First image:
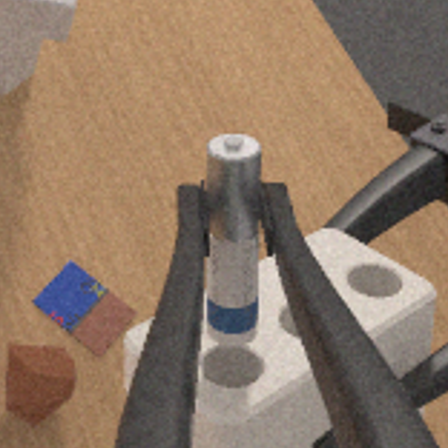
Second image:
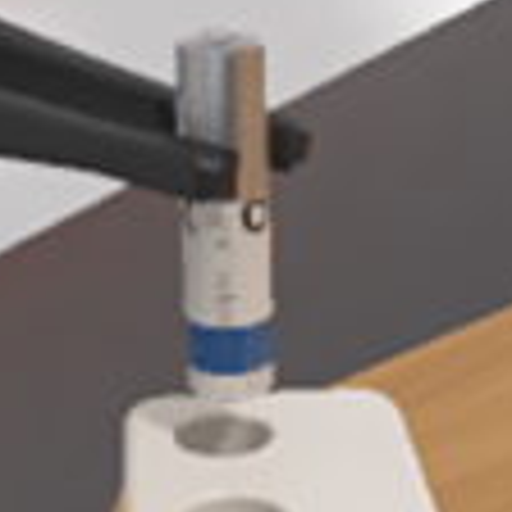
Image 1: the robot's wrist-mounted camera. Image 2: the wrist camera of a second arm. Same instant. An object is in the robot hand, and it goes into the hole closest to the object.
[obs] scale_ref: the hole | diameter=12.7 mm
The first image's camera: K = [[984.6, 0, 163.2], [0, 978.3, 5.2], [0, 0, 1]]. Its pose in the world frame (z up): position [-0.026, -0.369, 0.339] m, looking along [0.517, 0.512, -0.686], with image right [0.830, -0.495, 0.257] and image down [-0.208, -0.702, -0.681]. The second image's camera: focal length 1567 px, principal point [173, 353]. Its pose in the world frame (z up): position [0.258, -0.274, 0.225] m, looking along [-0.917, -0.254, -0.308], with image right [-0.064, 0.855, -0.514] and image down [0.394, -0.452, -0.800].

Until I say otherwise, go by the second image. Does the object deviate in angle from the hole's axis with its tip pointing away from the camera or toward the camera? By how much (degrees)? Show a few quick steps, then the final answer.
If it were straight, the object would be seen about 66° from end-on
It's seen about 66° from end-on
Its back end leans 66 - 66 = 0°
Answer: 0 degrees

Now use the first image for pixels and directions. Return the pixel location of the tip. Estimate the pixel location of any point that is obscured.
[232, 331]

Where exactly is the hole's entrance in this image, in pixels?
[232, 364]

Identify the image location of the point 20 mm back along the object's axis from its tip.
[232, 250]

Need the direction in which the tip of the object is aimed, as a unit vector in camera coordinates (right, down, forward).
[0.02, 0.93, 0.37]

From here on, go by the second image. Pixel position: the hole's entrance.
[222, 433]

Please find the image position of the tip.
[231, 385]

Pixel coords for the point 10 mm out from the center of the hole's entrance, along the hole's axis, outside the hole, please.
[220, 362]

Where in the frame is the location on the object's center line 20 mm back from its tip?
[226, 235]

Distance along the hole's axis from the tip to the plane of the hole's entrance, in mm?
7.3 mm

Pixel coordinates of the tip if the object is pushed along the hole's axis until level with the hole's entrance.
[232, 436]

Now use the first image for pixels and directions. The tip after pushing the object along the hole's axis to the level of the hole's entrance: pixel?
[231, 359]
